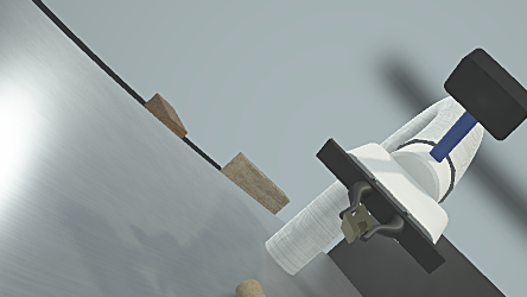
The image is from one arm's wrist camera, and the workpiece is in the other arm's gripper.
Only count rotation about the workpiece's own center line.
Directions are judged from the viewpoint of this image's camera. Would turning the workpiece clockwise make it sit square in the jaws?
No
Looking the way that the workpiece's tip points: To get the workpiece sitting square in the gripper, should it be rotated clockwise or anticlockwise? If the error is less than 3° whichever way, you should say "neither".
Clockwise
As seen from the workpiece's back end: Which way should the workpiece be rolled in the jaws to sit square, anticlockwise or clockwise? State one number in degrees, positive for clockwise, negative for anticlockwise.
15.5
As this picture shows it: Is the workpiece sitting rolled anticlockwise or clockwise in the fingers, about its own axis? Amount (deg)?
Clockwise, 15.5°
